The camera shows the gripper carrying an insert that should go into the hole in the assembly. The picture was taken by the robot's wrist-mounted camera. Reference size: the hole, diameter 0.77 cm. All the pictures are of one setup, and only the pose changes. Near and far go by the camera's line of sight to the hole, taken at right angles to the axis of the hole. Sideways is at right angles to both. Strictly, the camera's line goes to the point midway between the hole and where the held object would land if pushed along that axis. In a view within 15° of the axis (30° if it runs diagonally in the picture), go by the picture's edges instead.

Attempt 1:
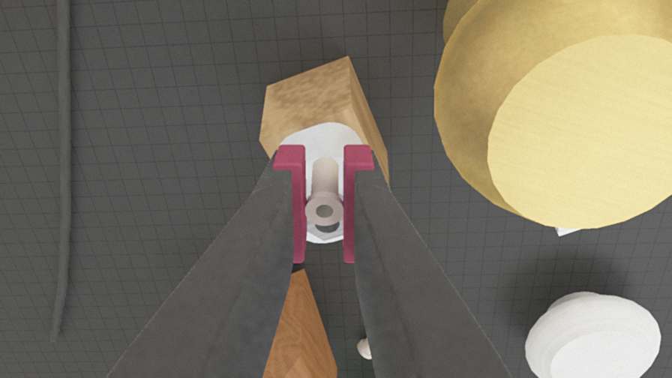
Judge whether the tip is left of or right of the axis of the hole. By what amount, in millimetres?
left, 1 mm

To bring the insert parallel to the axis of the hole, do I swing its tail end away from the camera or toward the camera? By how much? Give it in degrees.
0.0°
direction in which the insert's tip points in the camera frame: [0.00, -0.63, 0.78]

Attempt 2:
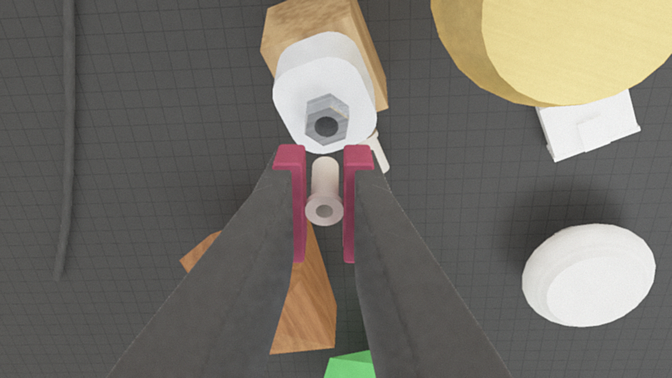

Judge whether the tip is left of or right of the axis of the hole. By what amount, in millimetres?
0 mm

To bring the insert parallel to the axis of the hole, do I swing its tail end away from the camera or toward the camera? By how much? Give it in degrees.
0.0°
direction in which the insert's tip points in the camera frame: [0.00, -0.63, 0.78]

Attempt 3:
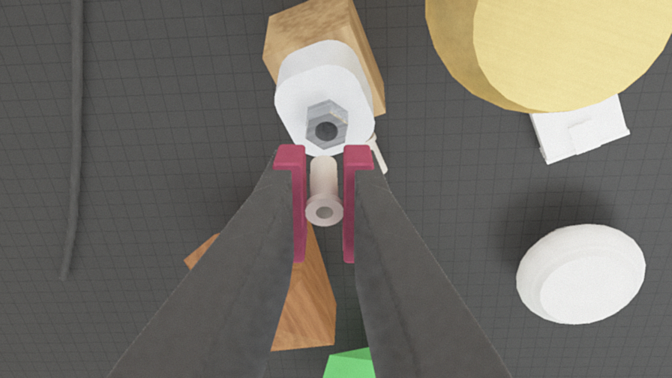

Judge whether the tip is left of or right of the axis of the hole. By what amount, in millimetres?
left, 1 mm

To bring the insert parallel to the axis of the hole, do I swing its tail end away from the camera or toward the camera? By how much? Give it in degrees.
toward, 3.7°
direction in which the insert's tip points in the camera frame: [-0.03, -0.68, 0.74]

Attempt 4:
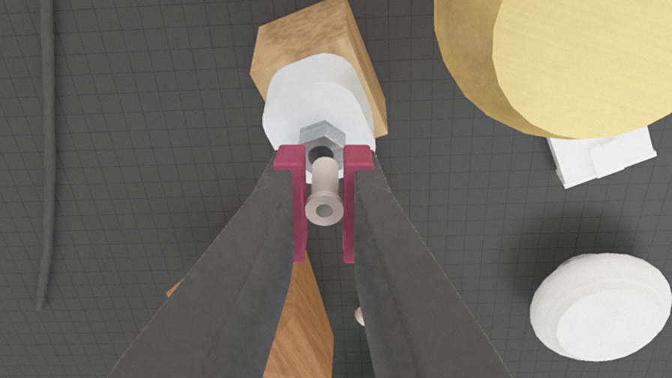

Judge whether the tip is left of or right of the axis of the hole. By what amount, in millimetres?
right, 1 mm

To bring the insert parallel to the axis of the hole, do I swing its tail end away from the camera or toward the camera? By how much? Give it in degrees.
0.0°
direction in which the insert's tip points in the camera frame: [0.00, -0.61, 0.79]

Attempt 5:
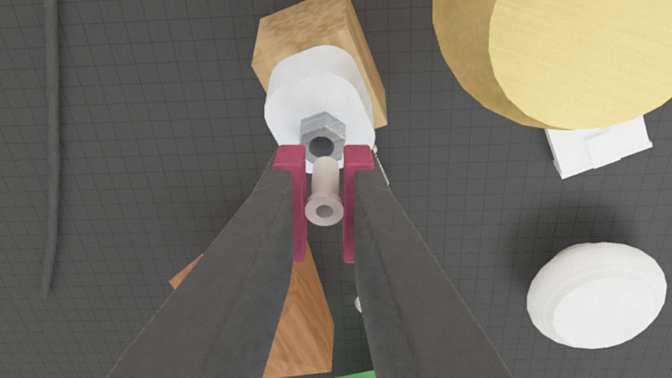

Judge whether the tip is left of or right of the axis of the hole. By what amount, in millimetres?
right, 1 mm

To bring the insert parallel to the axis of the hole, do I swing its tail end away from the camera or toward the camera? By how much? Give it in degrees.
toward, 0.3°
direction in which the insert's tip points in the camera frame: [0.01, -0.63, 0.78]

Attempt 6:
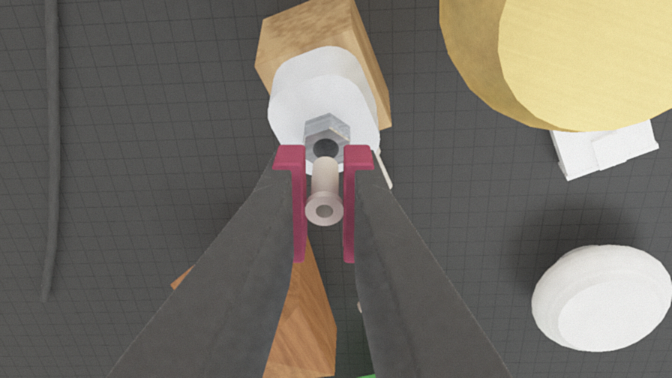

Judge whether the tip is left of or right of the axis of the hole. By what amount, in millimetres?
0 mm

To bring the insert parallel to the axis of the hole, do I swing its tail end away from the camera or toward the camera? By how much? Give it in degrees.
0.0°
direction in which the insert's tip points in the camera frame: [0.00, -0.63, 0.78]

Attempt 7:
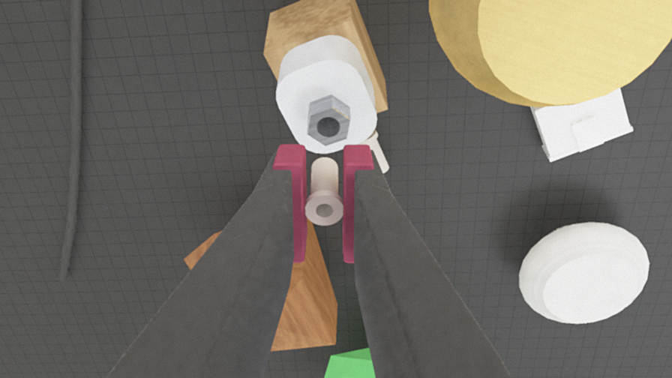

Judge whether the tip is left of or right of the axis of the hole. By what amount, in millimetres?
left, 1 mm

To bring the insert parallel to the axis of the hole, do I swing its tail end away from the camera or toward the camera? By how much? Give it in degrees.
away, 1.4°
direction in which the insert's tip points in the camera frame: [-0.01, -0.60, 0.80]

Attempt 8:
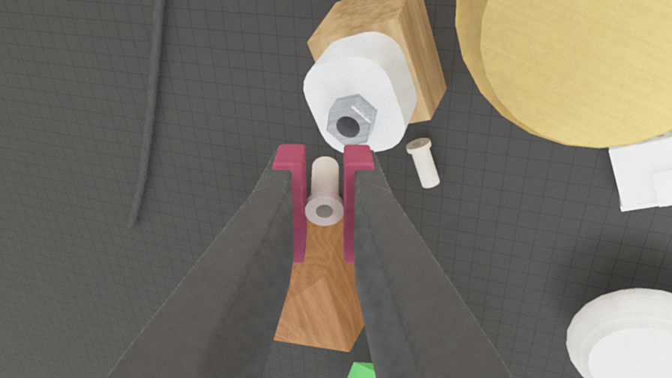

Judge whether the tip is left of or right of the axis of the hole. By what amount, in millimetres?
0 mm

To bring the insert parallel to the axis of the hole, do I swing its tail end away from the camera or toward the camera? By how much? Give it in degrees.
away, 7.5°
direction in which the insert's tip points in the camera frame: [0.00, -0.63, 0.78]
